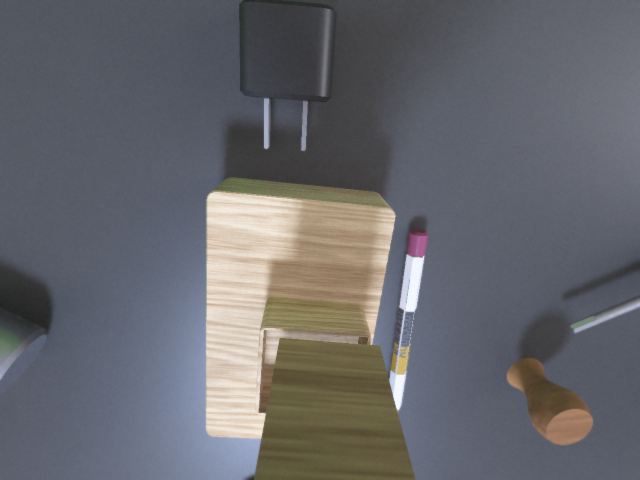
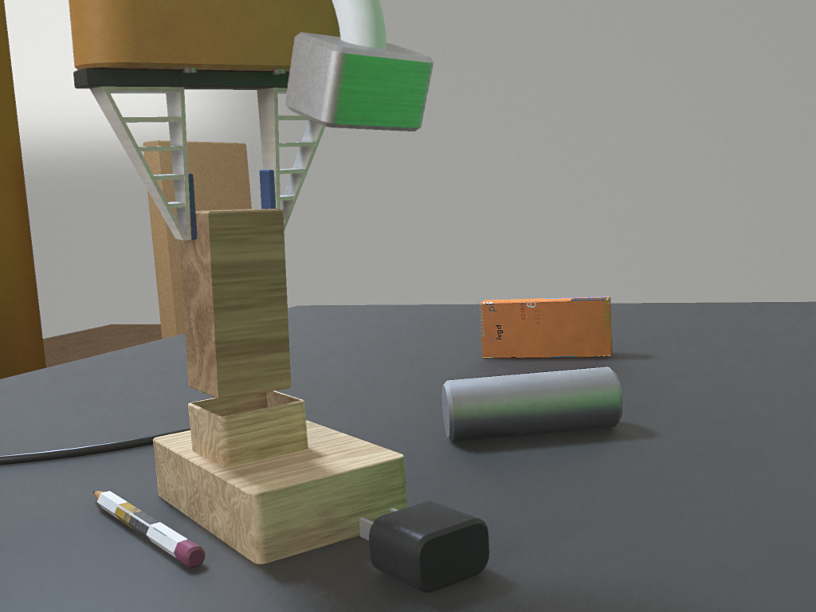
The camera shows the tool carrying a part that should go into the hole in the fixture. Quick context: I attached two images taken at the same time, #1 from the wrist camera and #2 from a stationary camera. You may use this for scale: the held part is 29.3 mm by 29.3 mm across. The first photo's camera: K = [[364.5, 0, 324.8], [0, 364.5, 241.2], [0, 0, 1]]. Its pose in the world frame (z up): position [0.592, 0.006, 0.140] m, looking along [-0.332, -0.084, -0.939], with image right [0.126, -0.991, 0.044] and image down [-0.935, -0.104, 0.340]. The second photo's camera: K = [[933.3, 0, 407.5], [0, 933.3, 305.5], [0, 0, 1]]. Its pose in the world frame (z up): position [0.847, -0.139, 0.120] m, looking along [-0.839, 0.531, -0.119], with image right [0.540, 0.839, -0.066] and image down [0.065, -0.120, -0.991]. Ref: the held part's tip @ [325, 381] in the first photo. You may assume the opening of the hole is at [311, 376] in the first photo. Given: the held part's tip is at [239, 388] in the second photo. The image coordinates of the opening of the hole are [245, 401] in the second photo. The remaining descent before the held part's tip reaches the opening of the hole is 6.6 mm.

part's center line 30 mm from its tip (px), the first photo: [326, 471]
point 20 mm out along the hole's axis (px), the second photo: [241, 351]
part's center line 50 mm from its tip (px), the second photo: [232, 257]
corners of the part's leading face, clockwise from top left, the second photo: [191, 387], [257, 378], [288, 388], [219, 399]
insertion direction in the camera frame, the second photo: [0.07, 0.99, 0.12]
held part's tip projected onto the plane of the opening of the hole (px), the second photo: [240, 405]
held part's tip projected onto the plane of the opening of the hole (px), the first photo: [324, 367]
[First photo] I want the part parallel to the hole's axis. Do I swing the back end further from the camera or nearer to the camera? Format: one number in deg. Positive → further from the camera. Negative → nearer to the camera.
1
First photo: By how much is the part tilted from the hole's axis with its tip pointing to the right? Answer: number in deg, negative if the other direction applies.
2
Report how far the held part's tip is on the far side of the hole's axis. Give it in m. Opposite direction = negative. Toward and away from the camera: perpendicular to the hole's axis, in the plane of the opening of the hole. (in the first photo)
-0.0035
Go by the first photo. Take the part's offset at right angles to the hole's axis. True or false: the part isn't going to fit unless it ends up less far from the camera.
False
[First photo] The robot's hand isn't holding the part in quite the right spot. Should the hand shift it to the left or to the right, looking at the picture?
It should shift it to the left.
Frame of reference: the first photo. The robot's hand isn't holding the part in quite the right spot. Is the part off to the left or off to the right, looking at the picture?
It's off to the right.
